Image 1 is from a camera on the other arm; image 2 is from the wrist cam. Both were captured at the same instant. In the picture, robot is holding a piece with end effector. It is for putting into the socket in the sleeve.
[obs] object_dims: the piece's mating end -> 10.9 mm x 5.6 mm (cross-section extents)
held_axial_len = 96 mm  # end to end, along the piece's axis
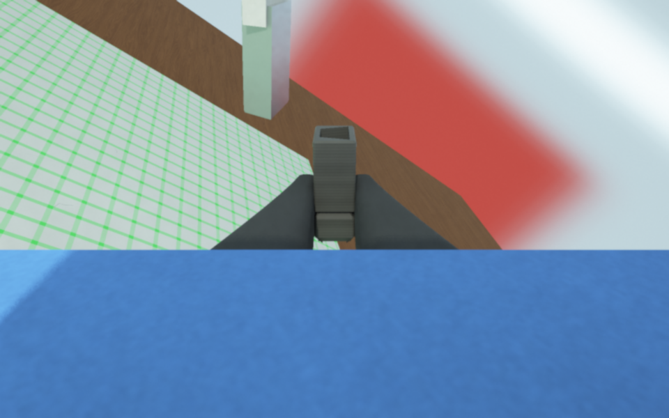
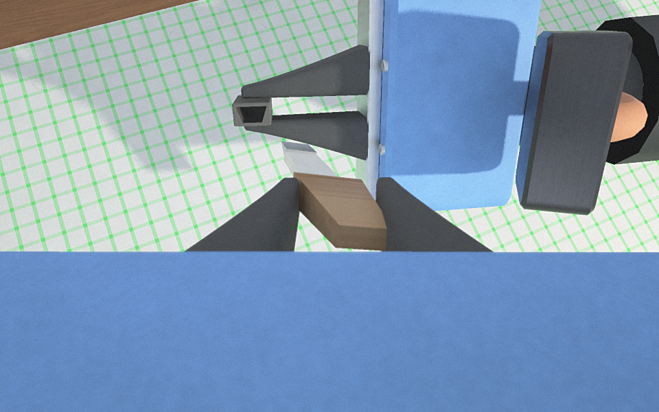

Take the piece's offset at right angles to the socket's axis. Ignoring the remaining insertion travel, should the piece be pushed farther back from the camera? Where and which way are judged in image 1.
Yes.
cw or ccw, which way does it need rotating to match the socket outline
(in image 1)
ccw
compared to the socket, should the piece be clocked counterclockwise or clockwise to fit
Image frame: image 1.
counterclockwise
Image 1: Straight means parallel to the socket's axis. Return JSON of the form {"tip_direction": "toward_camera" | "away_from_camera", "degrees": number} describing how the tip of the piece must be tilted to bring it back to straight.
{"tip_direction": "toward_camera", "degrees": 7}
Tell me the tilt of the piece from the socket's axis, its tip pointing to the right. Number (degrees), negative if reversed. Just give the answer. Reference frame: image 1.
-4
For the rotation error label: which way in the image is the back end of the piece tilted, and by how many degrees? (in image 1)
Right, 4°
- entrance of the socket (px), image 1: (334, 132)
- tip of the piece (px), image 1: (265, 108)
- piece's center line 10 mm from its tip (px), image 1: (265, 51)
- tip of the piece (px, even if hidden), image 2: (293, 149)
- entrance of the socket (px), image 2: (251, 114)
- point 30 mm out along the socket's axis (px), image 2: (245, 131)
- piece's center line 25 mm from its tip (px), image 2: (304, 162)
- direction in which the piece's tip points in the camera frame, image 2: [-0.22, -0.30, 0.93]
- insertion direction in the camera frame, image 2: [-0.09, -0.38, 0.92]
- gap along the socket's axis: 8.3 mm
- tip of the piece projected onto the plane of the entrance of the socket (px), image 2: (293, 144)
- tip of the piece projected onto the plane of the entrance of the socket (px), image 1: (268, 152)
